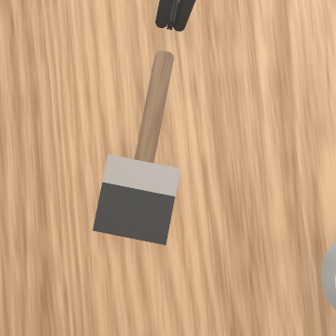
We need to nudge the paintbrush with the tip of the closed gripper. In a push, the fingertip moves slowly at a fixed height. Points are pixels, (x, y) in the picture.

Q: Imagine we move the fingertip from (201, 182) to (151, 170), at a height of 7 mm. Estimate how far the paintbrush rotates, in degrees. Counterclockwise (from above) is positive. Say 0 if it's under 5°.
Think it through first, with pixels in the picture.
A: In the picture, it goes mostly left.
The center of mass is at (142, 168).
The push's line passes through the center of mass.
Pushing left, through the center of mass, slides it with almost no turn.
Answer: 0
